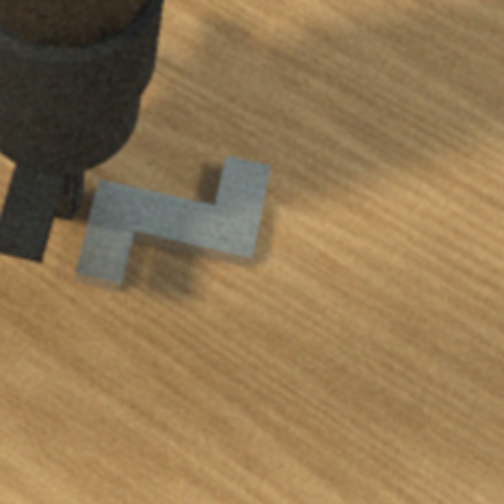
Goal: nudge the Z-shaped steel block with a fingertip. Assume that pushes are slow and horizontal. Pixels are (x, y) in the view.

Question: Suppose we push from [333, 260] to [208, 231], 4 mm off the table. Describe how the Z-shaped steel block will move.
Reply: It slides along with almost no turn.
